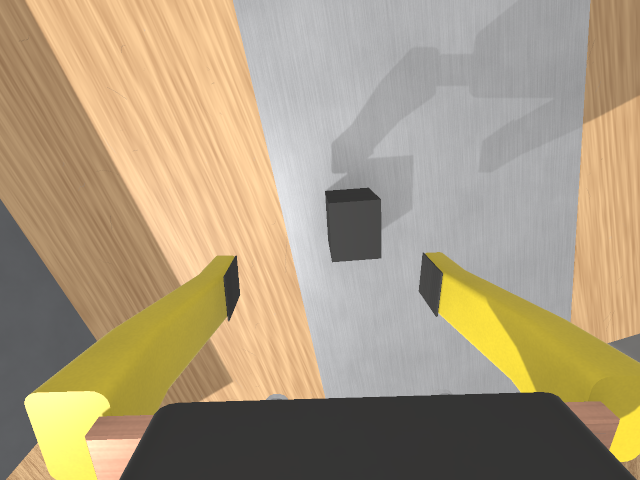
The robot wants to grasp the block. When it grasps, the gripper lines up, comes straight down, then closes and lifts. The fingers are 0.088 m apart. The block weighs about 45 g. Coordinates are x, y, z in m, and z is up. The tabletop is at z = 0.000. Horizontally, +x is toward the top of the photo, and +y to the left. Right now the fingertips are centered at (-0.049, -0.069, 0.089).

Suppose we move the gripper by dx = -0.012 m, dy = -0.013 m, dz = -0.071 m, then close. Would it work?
Yes.

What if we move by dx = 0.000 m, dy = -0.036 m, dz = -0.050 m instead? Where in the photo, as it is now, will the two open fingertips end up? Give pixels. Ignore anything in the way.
(313, 241) and (452, 239)

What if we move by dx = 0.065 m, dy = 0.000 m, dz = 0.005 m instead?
(223, 132) and (439, 131)

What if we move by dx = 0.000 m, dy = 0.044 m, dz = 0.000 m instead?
(145, 276) and (330, 273)

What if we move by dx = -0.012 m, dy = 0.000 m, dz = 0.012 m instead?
(235, 311) and (426, 307)

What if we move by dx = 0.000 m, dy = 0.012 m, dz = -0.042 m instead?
(232, 246) and (378, 244)

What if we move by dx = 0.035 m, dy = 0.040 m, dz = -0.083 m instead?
(198, 177) and (328, 176)

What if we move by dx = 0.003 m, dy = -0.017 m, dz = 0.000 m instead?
(274, 268) and (456, 265)

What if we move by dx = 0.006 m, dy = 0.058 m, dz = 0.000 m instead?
(112, 265) and (301, 262)
